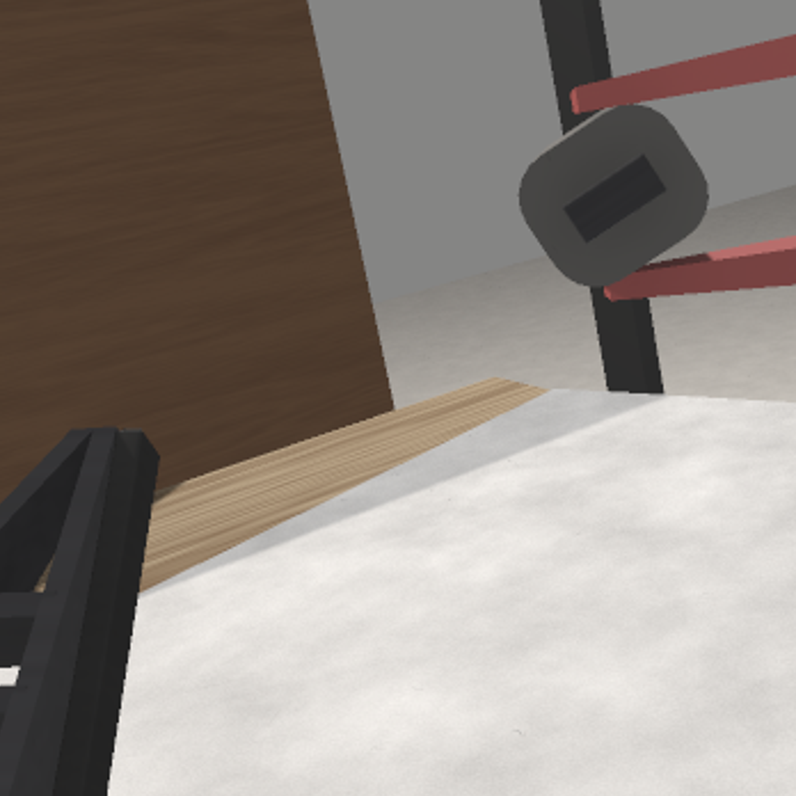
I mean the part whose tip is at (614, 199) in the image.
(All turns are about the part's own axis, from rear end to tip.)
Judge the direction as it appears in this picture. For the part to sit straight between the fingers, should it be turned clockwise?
Yes
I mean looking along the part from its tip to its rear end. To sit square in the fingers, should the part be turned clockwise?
Yes
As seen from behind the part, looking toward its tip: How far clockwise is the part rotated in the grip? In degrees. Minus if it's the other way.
24
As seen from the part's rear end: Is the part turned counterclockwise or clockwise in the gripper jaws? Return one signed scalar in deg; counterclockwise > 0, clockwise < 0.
-24
